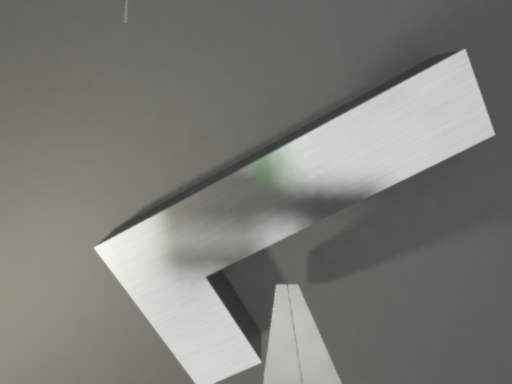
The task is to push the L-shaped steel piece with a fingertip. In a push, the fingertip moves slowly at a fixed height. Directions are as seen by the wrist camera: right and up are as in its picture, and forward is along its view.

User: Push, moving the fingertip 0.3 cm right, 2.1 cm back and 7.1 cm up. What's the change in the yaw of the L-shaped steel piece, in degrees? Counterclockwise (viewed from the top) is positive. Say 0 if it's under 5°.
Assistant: 24
